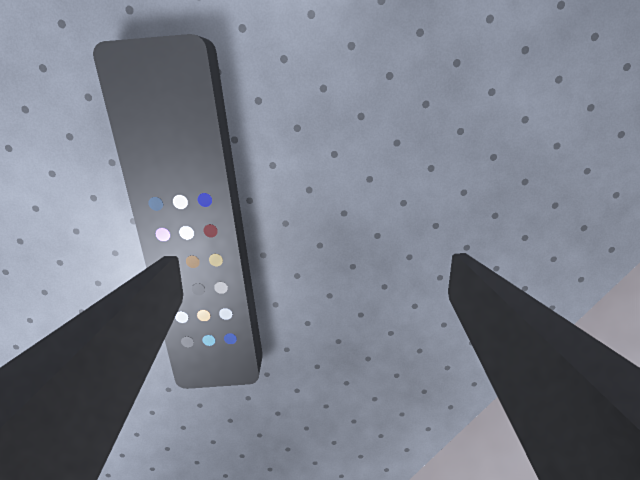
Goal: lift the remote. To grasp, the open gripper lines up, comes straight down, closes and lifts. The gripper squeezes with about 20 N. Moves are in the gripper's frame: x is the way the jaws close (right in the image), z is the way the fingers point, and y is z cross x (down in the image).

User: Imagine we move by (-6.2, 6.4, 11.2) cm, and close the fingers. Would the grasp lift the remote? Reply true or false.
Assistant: true

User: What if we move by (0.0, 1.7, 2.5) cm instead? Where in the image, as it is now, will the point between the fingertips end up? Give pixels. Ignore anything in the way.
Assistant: (316, 288)

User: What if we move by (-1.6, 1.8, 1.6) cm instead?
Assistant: (265, 304)
